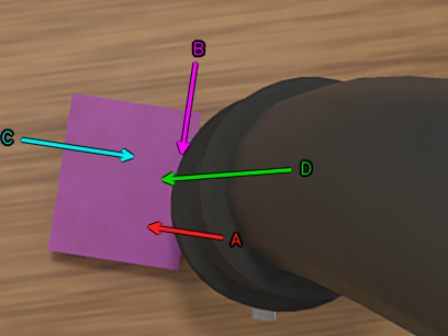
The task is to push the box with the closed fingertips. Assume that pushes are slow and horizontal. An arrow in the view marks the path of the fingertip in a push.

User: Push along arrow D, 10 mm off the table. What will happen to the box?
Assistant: It slides along with almost no turn.
